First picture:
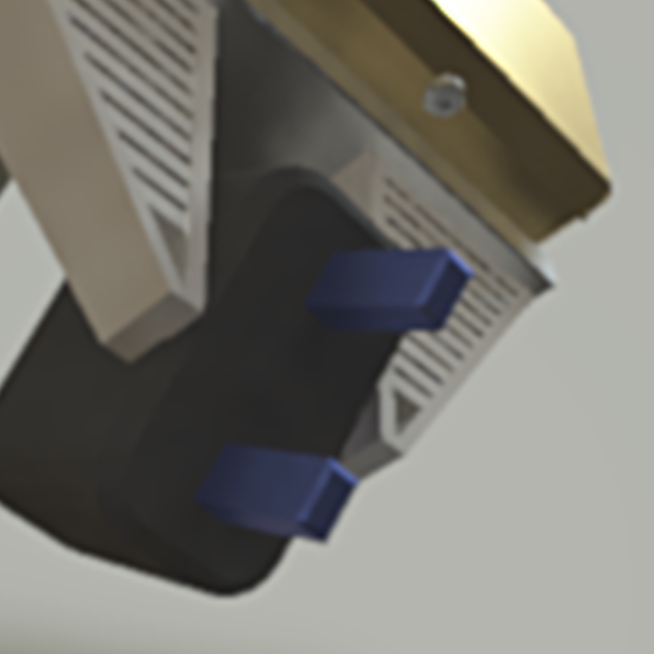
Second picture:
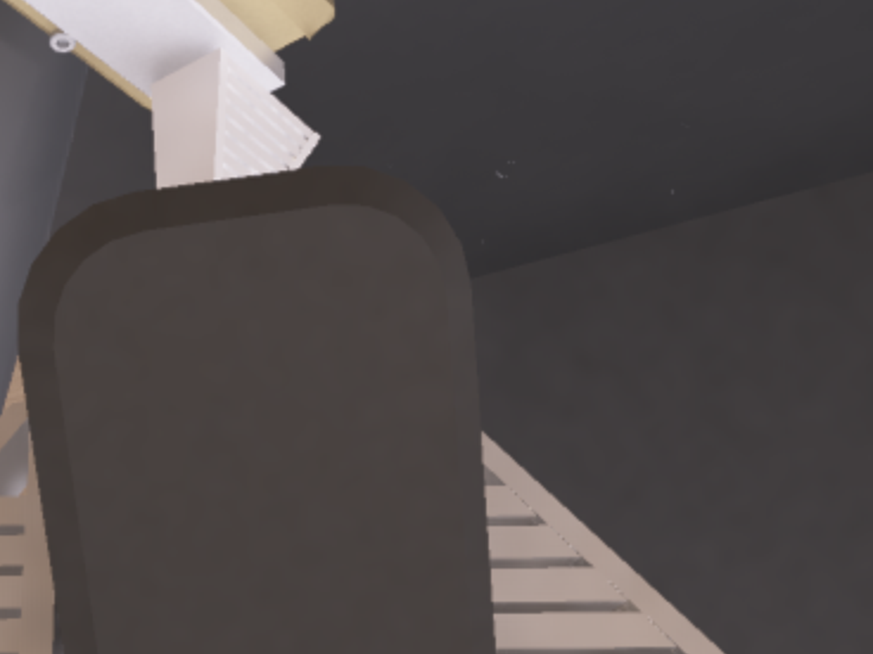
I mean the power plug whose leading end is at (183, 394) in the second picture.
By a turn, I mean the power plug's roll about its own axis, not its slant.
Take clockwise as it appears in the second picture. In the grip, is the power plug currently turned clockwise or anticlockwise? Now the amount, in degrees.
5 degrees anticlockwise
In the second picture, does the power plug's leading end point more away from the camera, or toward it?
Away
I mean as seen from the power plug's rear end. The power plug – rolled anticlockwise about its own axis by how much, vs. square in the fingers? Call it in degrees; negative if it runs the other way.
5
